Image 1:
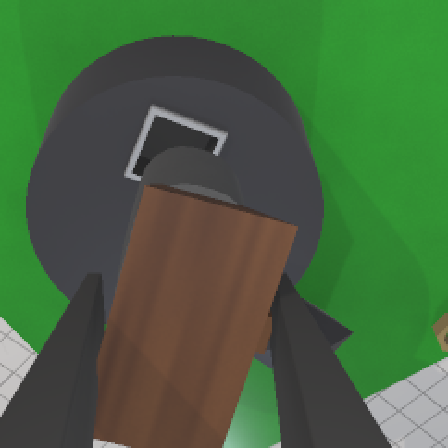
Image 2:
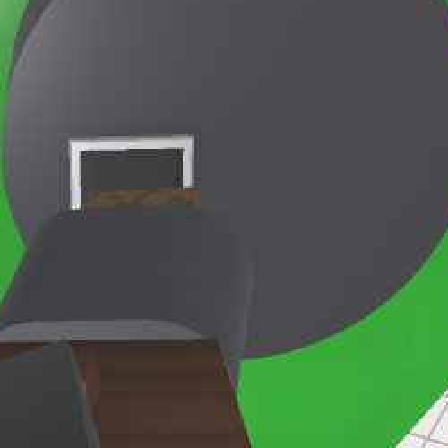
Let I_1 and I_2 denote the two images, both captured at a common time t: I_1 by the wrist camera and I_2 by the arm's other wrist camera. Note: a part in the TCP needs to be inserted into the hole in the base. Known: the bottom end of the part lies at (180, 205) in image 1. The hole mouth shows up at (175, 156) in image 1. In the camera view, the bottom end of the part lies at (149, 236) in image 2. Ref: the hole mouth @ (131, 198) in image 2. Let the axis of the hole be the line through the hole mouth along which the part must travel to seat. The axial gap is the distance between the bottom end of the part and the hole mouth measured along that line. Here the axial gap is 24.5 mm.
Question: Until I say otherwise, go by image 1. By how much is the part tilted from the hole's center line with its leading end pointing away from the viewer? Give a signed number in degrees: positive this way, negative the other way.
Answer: 11.4
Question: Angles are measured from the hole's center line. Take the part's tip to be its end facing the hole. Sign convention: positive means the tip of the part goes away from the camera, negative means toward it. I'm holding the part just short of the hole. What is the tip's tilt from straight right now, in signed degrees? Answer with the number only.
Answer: 11.4
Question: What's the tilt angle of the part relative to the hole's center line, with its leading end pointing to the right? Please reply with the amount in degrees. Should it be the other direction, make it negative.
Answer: -0.3
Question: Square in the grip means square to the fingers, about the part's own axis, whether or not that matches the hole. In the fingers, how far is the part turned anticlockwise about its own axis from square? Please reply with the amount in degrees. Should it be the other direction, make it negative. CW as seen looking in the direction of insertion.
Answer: -15.8
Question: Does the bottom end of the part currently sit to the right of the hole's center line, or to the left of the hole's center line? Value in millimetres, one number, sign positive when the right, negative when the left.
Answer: 1.9
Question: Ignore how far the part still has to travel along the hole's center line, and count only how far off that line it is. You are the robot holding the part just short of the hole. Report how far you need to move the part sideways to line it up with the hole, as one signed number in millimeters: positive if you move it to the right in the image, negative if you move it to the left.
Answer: -1.9 mm
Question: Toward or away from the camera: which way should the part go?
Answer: Toward the camera
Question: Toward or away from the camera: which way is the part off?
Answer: Away from the camera
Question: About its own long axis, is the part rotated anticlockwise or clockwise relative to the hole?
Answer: Anticlockwise
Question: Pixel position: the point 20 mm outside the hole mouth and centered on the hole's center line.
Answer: (174, 187)
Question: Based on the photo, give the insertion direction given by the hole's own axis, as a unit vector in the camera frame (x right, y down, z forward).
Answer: [0.00, -0.52, 0.85]
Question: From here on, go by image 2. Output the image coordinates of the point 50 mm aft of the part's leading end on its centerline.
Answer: (99, 400)
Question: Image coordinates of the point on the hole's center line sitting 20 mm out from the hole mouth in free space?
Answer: (135, 240)
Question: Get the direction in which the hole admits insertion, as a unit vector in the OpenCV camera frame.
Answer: [0.00, -0.52, 0.85]
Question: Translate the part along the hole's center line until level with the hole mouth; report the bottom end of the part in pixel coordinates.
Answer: (142, 184)
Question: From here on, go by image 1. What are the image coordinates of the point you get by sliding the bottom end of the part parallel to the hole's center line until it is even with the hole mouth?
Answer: (181, 165)
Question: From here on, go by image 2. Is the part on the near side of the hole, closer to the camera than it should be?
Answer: Yes
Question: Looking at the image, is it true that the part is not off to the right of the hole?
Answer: No
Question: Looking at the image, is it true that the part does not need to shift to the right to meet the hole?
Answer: Yes
